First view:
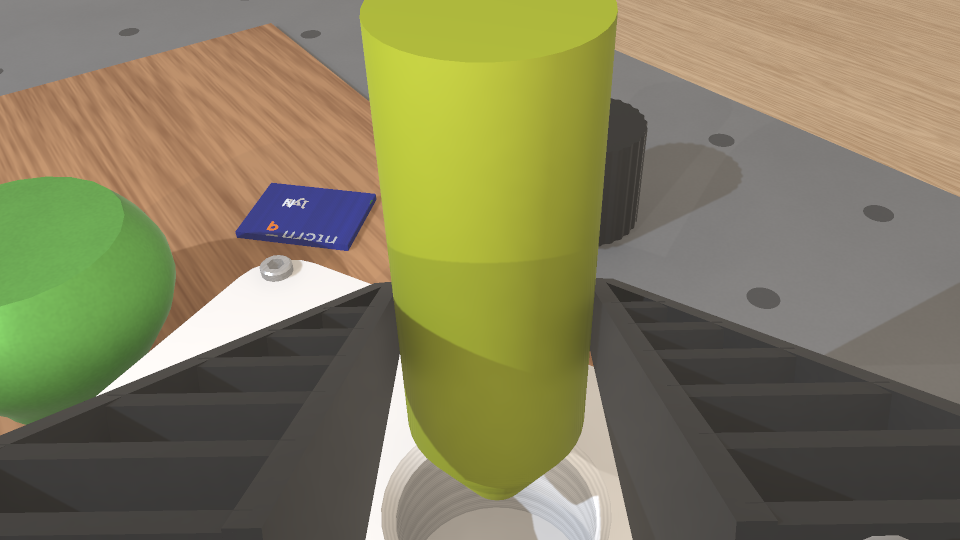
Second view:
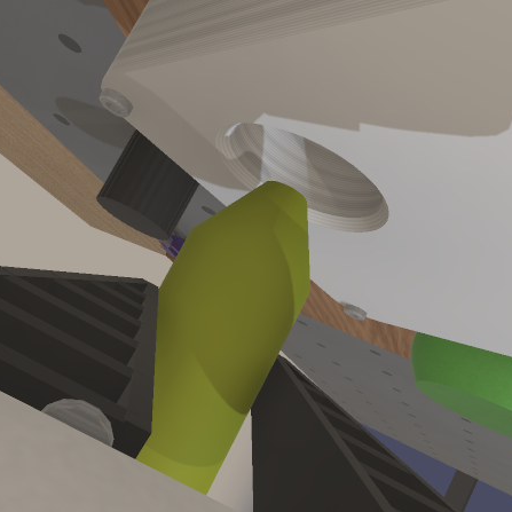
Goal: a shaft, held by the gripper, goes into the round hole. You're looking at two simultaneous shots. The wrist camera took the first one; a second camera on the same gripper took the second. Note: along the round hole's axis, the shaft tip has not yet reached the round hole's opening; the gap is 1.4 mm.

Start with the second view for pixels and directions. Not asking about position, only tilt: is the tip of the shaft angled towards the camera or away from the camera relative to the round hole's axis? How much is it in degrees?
0°

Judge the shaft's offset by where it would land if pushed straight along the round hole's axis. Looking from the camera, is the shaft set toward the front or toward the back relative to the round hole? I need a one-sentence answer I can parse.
It is set toward the back.

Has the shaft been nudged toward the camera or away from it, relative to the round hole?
Away from it

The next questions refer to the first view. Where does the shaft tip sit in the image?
(497, 475)

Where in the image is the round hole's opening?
(495, 505)

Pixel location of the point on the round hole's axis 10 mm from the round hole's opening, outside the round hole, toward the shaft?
(494, 462)

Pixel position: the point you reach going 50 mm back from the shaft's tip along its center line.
(491, 196)

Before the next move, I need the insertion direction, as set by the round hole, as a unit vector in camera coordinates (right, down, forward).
[0.02, 0.77, 0.64]

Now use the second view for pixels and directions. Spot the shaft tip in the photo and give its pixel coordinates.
(285, 194)

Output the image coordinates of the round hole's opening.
(298, 182)

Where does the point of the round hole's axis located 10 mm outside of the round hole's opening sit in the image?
(272, 231)

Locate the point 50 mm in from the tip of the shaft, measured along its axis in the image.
(155, 440)

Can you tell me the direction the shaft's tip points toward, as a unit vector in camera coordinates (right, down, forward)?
[0.47, -0.88, 0.12]

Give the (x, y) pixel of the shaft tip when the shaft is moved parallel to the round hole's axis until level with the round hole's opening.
(289, 187)

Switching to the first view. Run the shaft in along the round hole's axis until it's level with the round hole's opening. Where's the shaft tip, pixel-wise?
(497, 481)
